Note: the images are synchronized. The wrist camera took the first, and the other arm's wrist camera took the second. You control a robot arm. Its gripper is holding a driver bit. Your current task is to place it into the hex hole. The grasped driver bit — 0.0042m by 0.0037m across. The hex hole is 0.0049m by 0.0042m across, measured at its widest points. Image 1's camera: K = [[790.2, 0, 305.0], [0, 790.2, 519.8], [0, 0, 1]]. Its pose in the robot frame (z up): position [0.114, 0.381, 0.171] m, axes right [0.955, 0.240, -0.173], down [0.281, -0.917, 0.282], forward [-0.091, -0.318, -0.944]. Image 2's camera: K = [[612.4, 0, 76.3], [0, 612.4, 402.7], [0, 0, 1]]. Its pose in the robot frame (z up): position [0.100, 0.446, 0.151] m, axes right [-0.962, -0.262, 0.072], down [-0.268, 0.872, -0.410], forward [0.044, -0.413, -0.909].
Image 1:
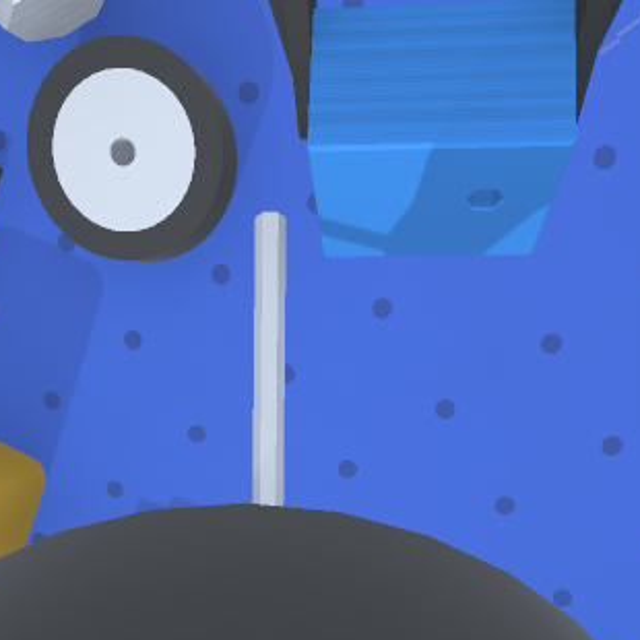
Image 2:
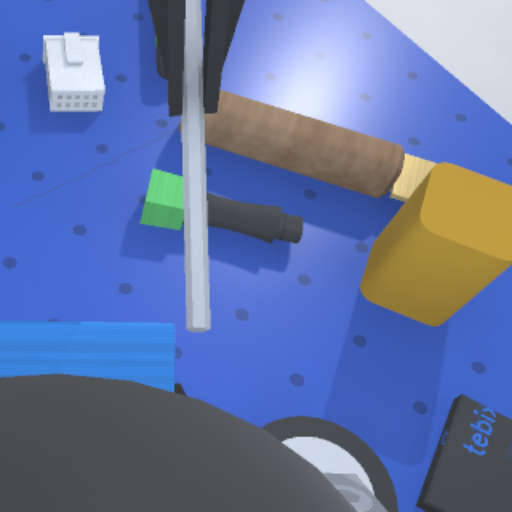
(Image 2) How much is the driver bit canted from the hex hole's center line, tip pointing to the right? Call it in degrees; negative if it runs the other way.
1.5
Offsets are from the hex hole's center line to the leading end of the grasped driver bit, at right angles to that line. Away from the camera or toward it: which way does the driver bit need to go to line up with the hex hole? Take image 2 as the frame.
toward
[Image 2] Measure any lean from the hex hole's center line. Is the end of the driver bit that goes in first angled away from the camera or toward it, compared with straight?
toward
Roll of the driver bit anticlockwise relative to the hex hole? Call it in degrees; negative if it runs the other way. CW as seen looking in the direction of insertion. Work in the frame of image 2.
-7.5
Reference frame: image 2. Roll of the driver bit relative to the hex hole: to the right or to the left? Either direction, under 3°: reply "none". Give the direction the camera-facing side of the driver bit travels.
Left
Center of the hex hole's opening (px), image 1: (484, 200)
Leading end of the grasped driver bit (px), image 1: (270, 216)
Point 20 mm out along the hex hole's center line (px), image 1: (484, 345)
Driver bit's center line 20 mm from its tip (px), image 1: (269, 360)
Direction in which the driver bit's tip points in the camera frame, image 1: [0.01, -1.00, 0.01]
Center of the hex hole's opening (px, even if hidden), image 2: (37, 328)
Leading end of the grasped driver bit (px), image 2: (198, 330)
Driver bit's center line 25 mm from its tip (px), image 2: (195, 198)
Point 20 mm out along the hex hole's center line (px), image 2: (39, 214)
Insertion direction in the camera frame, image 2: [-0.01, 1.00, 0.02]
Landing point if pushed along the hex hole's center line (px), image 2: (198, 332)
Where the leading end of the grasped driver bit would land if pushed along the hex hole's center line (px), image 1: (270, 213)
